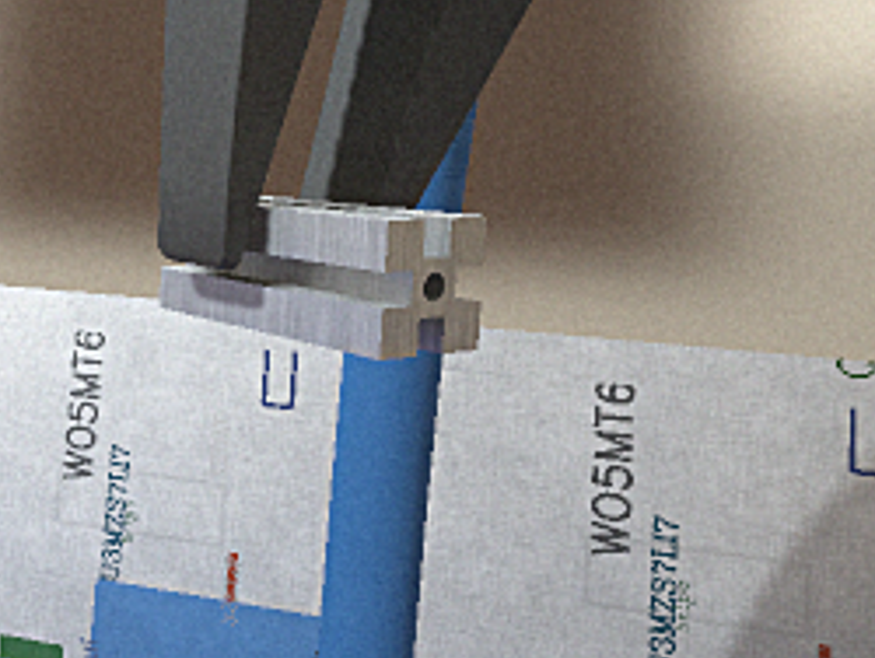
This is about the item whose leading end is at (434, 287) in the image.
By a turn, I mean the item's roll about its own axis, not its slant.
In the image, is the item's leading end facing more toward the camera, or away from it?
Toward
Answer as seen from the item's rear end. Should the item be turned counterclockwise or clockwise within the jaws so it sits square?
Counterclockwise
